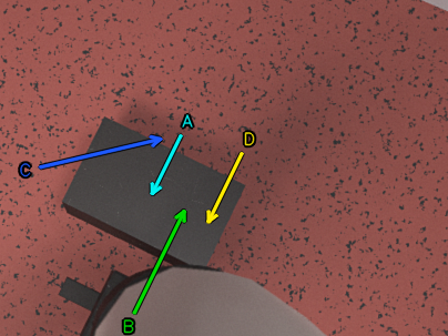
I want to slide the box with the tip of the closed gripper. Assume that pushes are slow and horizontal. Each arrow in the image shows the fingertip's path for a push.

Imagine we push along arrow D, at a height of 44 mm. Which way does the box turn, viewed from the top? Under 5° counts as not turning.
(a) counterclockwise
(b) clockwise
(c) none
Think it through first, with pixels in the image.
The push goes from (241, 153) to (208, 221).
In the image, it goes mostly down.
The center of mass is at (148, 200). Projected to the push's height, it's at (151, 196).
The push's line passes right of the center of mass.
Pushing down, right of the center of mass, turns it clockwise.
Answer: b
